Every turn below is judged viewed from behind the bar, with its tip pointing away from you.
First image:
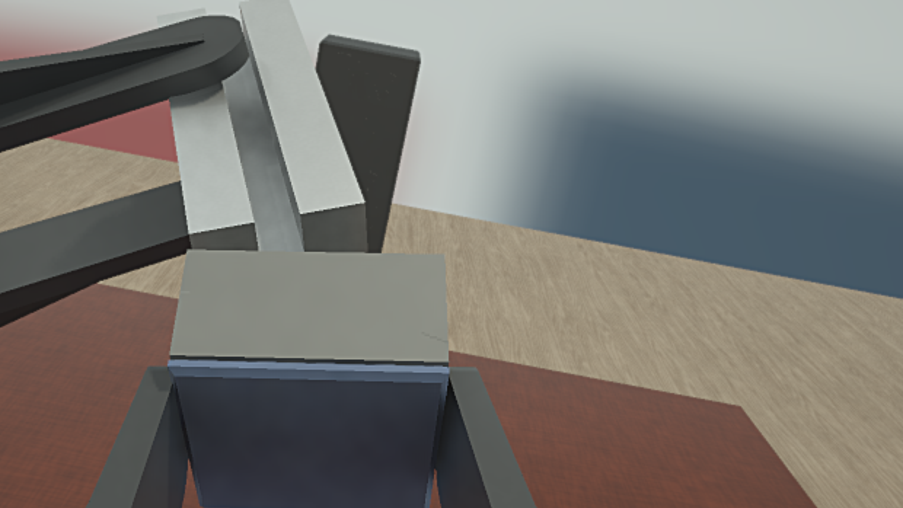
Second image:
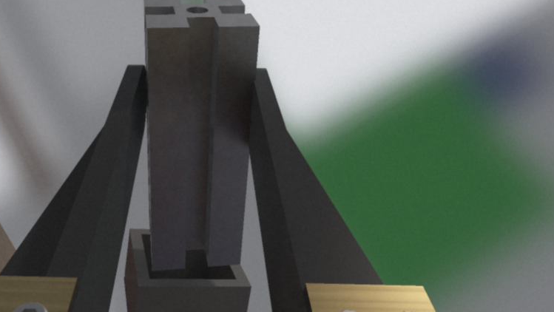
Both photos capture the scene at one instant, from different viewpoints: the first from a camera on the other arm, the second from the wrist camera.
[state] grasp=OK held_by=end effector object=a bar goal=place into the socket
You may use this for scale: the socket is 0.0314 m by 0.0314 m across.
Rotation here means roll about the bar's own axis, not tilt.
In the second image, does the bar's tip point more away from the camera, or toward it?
Away
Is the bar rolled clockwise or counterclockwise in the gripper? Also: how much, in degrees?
8 degrees counterclockwise
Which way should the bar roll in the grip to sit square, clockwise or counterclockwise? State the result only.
Clockwise
